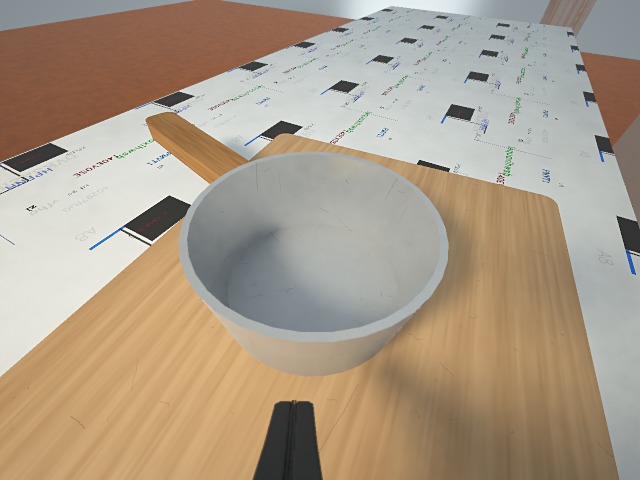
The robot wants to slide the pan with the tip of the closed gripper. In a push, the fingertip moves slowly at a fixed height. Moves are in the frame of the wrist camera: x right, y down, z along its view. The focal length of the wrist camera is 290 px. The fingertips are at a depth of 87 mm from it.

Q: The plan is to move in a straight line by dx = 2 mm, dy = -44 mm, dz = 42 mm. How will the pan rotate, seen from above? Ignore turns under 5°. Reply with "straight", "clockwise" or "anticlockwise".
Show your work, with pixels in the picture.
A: The push goes from [294, 407] to [306, 255].
In the picture, it goes mostly up.
The center of mass is at [304, 254]. Projected to the push's height, it's at [304, 218].
The push's line passes through the center of mass.
Pushing up, through the center of mass, slides it with almost no turn.
Answer: straight

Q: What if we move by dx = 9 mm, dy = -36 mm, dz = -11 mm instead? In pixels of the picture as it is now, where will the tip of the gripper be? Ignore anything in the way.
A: [323, 296]

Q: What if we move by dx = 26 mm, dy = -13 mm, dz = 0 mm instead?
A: [379, 365]
